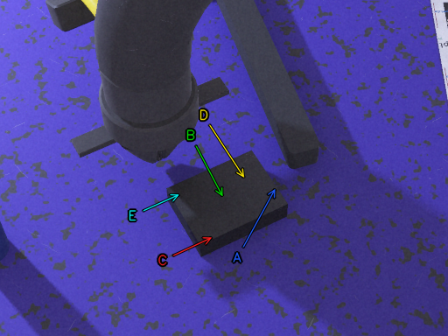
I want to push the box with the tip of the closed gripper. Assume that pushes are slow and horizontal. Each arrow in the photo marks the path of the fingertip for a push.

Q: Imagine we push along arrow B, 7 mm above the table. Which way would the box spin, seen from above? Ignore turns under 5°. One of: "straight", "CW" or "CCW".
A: straight
